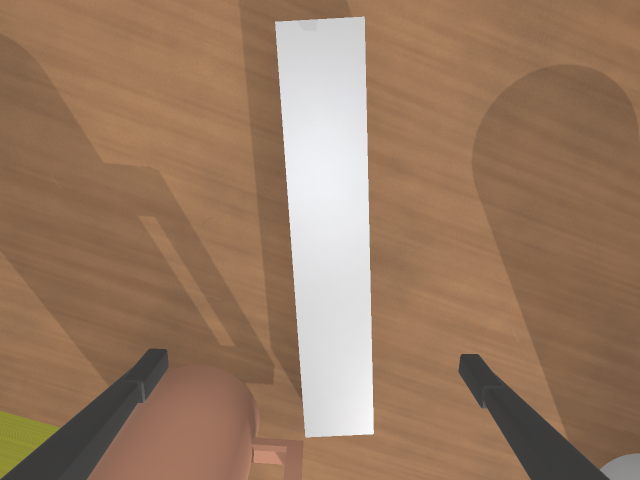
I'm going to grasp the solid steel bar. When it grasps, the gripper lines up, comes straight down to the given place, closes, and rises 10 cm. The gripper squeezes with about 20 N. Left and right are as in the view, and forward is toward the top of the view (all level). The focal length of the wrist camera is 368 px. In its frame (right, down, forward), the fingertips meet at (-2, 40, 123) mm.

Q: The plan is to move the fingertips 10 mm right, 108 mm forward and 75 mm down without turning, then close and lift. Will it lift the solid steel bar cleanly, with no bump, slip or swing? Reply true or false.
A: false

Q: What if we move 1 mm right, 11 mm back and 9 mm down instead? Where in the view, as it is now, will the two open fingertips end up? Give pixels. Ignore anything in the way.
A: (183, 372) and (450, 377)

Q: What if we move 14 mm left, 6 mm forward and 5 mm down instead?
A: (131, 333) and (413, 338)

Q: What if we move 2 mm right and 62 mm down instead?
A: (222, 290) and (417, 293)

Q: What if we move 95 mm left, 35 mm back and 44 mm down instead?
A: (10, 374) and (217, 378)
